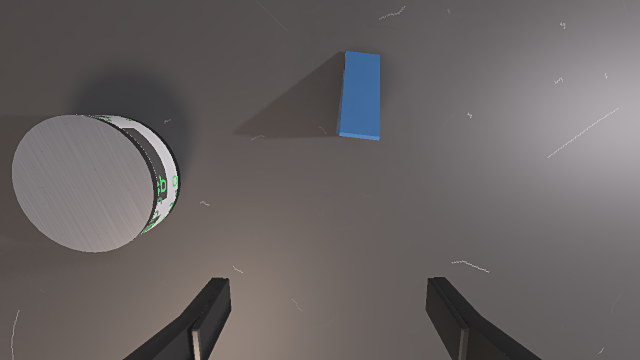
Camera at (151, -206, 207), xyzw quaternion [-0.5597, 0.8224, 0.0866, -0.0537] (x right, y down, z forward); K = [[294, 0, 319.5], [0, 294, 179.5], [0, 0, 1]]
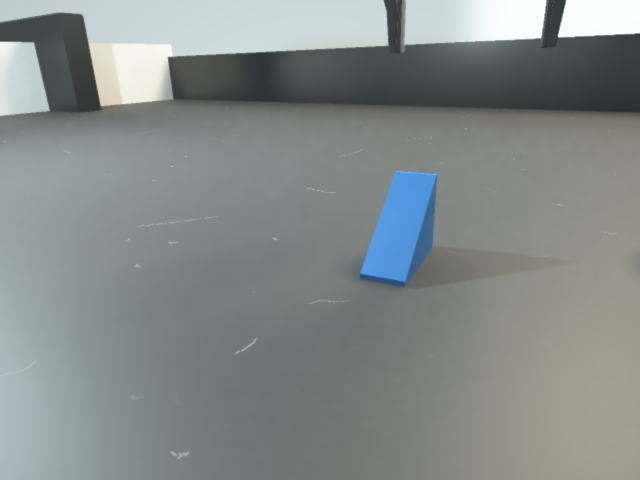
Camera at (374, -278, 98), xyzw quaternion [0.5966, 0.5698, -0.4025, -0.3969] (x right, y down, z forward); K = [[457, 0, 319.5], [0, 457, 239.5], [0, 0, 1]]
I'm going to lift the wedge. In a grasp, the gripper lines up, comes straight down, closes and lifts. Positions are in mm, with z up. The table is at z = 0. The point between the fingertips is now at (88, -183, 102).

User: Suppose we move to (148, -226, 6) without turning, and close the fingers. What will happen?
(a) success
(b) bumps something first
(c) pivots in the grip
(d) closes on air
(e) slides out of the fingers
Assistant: a

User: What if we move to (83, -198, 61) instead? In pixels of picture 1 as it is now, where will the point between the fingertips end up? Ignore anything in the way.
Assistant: (355, 245)
